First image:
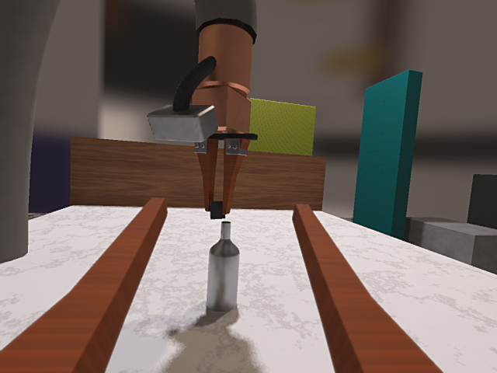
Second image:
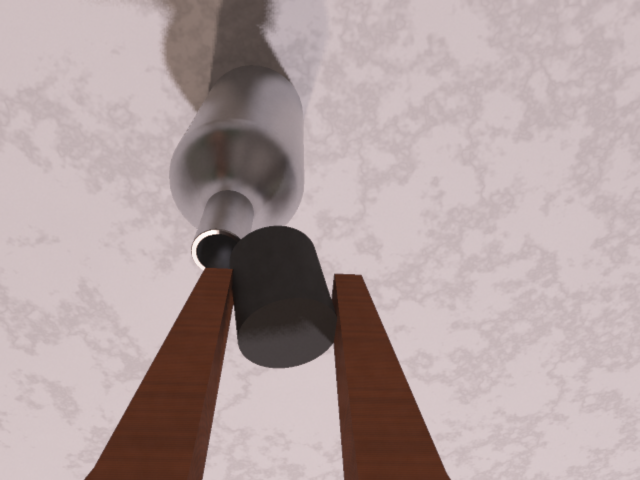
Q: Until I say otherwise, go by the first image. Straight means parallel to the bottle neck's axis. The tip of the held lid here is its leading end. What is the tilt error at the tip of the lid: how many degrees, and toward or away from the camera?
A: 11.4° toward the camera
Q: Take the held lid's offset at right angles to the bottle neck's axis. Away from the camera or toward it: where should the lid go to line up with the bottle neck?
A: Toward it
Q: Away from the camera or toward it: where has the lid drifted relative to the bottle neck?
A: Away from it
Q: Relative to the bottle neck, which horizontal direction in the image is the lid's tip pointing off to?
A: Right
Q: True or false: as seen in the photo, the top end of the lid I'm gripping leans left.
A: True
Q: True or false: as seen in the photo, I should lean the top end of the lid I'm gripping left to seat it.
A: False
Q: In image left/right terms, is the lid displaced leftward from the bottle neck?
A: Yes
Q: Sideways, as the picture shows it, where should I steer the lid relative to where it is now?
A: Further right
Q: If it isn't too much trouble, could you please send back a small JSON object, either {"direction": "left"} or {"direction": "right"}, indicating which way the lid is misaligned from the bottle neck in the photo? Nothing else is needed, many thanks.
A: {"direction": "left"}
